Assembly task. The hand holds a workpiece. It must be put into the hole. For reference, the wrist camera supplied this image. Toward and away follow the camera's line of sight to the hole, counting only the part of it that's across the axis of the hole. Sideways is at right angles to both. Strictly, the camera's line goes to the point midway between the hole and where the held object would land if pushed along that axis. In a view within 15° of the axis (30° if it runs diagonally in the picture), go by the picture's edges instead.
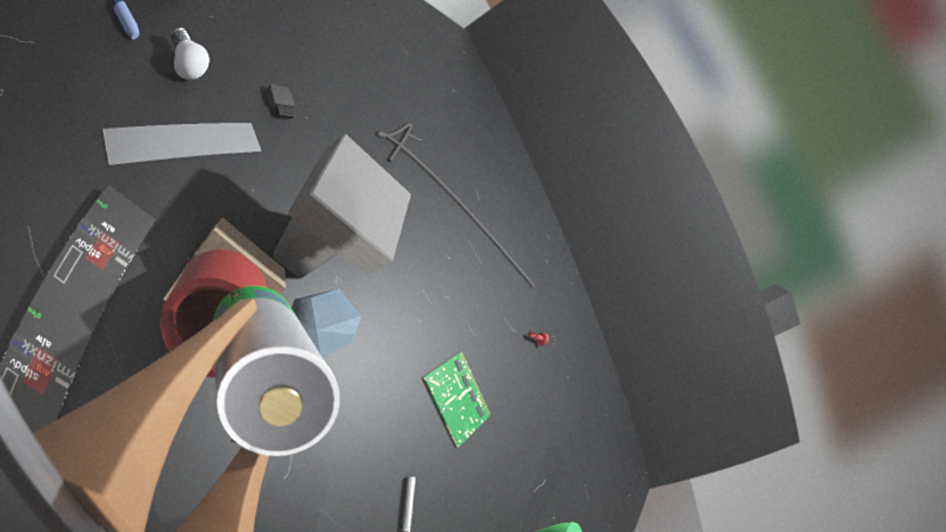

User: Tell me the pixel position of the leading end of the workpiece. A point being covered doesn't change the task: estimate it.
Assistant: (254, 326)

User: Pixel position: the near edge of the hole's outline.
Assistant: (219, 292)

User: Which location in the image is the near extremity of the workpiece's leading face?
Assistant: (262, 286)

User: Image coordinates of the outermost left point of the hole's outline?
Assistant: (173, 320)

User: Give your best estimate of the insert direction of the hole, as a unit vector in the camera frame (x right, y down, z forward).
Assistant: [-0.38, -0.23, 0.89]

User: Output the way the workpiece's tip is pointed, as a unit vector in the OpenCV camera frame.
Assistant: [-0.52, -0.13, 0.84]

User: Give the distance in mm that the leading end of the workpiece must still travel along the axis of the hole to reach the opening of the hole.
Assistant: 5 mm

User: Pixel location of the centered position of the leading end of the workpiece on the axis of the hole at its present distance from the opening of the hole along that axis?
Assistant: (211, 336)

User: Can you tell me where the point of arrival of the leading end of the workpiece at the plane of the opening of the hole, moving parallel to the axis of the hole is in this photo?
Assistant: (254, 321)

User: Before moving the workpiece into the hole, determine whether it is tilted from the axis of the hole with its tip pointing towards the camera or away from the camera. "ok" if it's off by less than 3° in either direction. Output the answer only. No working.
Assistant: away

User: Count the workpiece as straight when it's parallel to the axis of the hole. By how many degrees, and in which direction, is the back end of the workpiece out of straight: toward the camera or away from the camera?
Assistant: 8°, toward the camera

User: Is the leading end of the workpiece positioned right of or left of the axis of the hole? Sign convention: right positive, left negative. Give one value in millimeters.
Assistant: +16

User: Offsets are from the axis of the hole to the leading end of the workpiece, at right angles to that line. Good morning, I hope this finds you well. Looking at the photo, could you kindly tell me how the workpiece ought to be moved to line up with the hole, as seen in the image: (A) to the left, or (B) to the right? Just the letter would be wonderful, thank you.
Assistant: A

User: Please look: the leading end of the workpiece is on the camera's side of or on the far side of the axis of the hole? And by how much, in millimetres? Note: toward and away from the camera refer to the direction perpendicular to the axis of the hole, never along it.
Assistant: camera's side, 9 mm

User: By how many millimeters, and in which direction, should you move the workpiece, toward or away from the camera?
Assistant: 9 mm away from the camera

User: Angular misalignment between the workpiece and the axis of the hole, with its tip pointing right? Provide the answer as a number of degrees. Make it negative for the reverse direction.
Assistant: -7
